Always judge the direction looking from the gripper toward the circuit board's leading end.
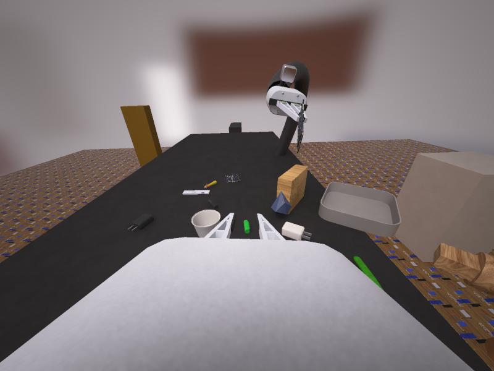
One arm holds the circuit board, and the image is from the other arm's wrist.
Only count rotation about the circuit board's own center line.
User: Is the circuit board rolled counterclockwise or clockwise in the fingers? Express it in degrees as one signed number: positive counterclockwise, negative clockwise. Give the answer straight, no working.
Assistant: -16
